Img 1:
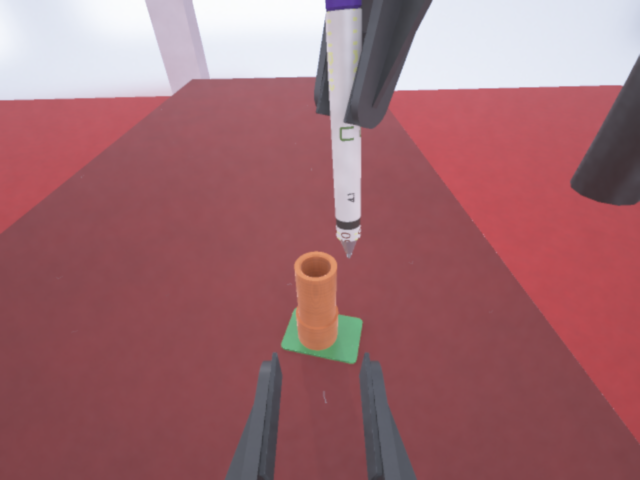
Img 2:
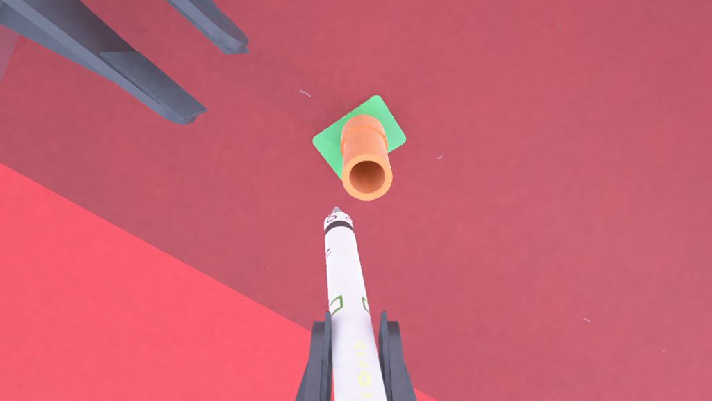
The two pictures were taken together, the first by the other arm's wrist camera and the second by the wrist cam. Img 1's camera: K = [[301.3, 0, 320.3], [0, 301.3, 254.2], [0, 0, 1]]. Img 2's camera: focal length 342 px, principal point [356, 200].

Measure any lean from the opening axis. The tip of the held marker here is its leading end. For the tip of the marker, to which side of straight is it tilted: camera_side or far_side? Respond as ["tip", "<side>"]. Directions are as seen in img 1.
["tip", "camera_side"]
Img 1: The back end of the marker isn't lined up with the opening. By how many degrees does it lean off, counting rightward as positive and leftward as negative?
-4°
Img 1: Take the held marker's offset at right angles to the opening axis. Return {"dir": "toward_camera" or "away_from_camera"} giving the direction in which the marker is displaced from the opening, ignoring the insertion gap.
{"dir": "toward_camera"}
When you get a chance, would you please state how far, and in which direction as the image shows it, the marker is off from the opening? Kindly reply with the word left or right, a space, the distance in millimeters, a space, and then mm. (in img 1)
right 19.9 mm
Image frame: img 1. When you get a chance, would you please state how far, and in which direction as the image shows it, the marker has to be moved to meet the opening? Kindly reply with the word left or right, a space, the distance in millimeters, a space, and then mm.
left 19.9 mm
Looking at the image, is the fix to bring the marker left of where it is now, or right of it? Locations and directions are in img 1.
The fix is to bring it left.
